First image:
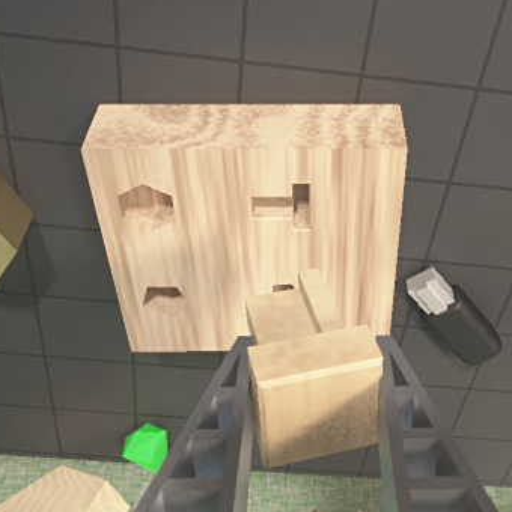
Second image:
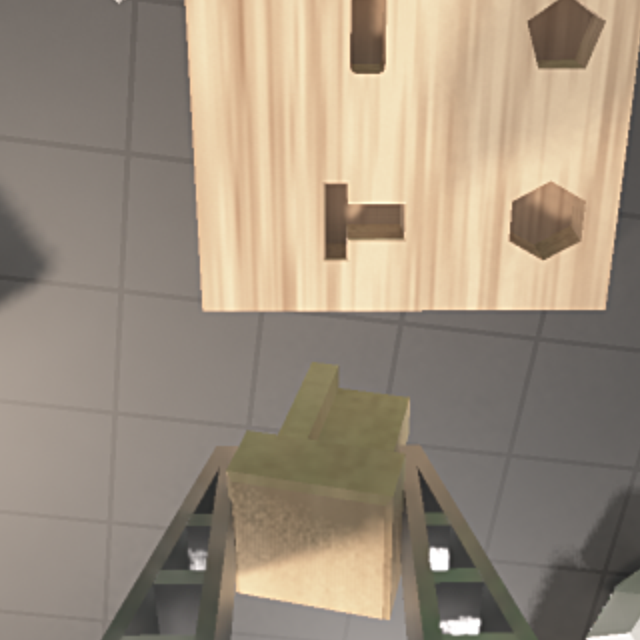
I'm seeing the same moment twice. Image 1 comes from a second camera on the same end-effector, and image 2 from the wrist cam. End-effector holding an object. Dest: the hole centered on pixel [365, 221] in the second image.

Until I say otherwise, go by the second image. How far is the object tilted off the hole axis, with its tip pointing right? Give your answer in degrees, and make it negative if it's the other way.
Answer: 15
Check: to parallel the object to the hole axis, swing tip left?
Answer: yes
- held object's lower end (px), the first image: (282, 302)
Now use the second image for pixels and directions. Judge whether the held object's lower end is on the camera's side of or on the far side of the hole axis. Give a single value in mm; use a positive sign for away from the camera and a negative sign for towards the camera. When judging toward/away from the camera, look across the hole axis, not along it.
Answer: 15.5
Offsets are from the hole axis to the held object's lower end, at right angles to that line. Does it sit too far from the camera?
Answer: Yes.
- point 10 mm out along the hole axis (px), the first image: (279, 228)
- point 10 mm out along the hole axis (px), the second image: (367, 237)
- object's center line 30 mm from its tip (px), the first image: (313, 391)
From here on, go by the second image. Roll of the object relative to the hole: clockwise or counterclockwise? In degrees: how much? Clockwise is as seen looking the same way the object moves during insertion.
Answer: 0°
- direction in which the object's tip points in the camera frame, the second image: [0.24, -0.50, 0.83]
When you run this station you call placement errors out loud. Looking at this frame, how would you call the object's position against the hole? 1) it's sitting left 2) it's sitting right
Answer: 1
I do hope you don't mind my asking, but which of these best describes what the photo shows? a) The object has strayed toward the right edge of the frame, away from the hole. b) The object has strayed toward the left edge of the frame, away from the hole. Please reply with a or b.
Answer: b
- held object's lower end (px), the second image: (361, 407)
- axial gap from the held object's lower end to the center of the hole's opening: 56.0 mm
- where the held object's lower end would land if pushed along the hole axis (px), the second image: (351, 286)
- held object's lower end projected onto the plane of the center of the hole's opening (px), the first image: (288, 166)
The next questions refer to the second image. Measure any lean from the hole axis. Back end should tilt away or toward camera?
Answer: toward
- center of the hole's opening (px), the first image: (280, 208)
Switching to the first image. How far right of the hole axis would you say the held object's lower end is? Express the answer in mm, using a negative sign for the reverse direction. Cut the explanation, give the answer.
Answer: 1.8
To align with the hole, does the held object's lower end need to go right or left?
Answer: left
